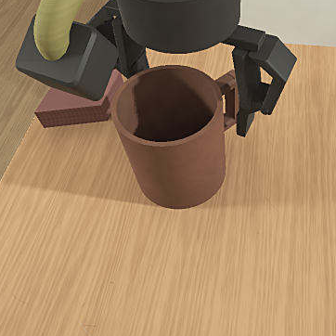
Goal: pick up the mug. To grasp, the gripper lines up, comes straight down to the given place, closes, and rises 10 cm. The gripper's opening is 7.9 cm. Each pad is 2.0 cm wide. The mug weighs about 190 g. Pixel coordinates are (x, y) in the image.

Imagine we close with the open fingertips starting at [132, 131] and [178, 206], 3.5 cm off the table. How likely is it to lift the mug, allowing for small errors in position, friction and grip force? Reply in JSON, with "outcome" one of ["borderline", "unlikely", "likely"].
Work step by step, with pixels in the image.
Way in: a finger hits the mug at [121, 86].
Answer: {"outcome": "unlikely"}
